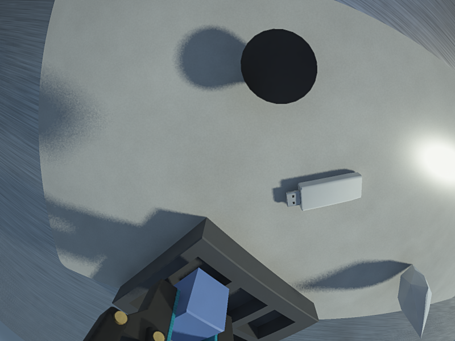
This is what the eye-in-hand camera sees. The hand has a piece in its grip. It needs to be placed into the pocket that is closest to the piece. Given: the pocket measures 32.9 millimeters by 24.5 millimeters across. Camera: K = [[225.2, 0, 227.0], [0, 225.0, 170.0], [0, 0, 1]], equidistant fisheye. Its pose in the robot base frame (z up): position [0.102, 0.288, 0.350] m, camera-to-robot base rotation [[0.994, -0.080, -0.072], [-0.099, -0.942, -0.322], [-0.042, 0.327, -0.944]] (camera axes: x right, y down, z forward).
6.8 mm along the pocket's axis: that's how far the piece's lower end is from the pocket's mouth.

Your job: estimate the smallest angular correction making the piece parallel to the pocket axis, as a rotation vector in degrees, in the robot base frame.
[2, 2, 0]
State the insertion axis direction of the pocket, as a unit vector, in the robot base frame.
[0.00, 0.00, -1.00]
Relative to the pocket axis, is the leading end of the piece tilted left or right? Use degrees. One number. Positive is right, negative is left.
3
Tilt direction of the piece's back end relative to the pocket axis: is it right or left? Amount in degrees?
left, 3°
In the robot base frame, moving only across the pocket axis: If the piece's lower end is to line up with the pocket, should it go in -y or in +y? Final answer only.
-y
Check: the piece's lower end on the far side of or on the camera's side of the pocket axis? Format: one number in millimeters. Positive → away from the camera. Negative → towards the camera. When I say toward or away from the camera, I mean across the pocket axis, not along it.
-2.7
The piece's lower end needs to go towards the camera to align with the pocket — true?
no
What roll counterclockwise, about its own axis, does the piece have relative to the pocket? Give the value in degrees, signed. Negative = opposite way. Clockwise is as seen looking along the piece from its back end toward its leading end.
2
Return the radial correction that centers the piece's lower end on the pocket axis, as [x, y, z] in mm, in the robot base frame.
[-2.3, -2.1, 0.0]
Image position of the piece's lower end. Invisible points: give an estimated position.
(196, 289)
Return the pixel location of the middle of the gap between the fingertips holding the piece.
(192, 304)
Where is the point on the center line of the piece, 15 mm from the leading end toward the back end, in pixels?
(190, 311)
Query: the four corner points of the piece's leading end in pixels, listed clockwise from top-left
(168, 290), (199, 268), (227, 287), (194, 307)
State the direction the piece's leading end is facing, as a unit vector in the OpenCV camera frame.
[0.08, -0.30, 0.95]
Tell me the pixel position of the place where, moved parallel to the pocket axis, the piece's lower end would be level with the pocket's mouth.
(198, 280)
